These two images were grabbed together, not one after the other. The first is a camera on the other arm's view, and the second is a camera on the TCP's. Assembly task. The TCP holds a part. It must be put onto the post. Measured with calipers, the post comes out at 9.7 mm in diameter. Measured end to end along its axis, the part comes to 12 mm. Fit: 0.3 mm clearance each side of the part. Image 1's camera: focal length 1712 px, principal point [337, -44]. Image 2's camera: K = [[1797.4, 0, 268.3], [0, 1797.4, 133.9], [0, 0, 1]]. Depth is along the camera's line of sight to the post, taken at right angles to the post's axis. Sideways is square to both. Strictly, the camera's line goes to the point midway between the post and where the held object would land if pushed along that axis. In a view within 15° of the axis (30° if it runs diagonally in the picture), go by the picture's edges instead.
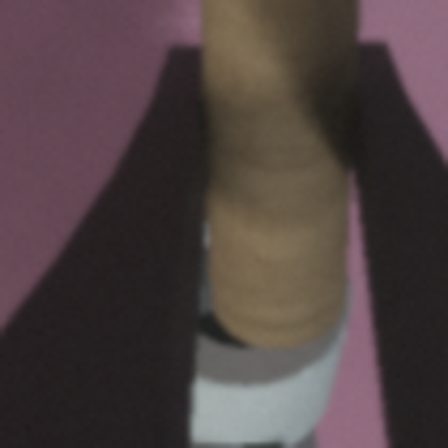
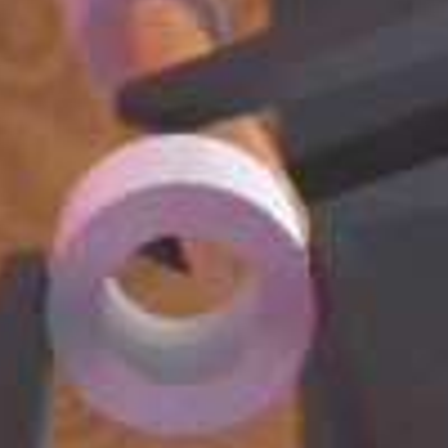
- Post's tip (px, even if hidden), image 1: [278, 309]
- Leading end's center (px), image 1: [241, 287]
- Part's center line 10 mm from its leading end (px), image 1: [232, 351]
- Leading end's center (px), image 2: [178, 251]
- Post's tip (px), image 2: [251, 246]
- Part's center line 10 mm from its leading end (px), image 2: [181, 300]
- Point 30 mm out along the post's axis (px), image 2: [341, 442]
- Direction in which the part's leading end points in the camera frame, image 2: [-0.06, -0.25, 0.97]
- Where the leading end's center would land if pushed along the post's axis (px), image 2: [168, 224]
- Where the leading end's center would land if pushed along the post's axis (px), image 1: [241, 244]
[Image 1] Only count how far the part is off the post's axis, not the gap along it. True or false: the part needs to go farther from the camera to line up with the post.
False
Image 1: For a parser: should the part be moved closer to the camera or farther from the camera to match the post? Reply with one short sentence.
It should be moved closer to the camera.
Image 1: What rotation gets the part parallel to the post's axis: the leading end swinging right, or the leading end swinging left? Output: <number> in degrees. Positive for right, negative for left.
-5
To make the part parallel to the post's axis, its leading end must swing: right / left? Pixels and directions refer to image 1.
Left
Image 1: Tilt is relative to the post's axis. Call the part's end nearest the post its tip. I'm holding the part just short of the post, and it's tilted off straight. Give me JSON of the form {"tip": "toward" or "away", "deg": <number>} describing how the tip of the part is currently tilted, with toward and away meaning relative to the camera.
{"tip": "toward", "deg": 7}
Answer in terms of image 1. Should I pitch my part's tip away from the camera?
Yes.
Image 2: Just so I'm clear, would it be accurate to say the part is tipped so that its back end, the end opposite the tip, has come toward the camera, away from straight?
Yes
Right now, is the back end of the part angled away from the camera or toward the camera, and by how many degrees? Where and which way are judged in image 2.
Toward the camera, 7 degrees
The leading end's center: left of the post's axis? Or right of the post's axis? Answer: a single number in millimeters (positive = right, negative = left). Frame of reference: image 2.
-4.9
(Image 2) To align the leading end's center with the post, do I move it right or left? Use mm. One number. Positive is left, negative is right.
-4.9
